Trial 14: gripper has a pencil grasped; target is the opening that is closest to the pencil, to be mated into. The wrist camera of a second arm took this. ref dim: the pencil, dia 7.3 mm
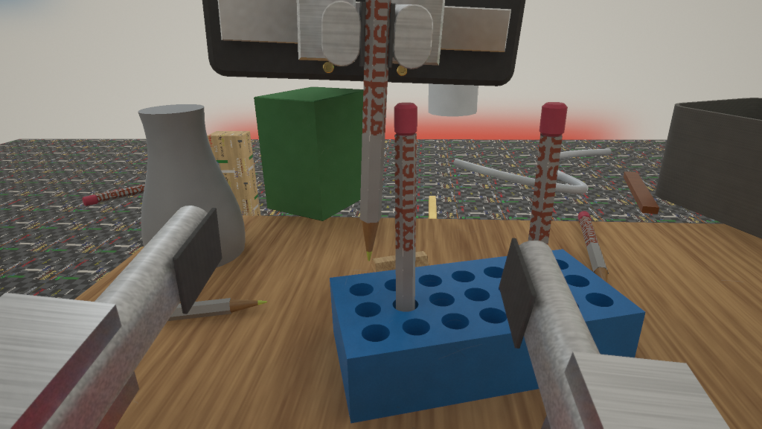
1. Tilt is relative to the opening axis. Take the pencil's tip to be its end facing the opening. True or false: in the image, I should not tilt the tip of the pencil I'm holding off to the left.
True
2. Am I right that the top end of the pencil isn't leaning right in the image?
No
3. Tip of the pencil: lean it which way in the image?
Right
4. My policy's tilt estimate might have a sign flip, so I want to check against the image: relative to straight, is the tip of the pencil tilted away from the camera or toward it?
The tip is tilted away from the camera.
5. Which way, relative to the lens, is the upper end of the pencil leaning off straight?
Toward the lens
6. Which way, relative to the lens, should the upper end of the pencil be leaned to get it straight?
Away from the lens
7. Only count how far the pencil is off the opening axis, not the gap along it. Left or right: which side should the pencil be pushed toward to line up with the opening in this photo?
left
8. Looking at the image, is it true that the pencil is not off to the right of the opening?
No
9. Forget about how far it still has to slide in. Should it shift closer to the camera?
Yes
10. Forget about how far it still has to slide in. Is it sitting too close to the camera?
No
